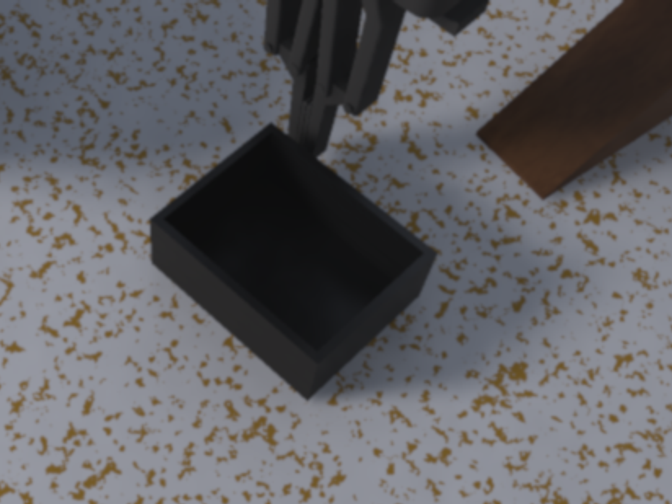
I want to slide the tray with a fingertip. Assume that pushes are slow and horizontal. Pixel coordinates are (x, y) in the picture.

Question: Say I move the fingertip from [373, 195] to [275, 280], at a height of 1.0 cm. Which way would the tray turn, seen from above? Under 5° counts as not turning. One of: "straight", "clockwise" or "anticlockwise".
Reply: straight
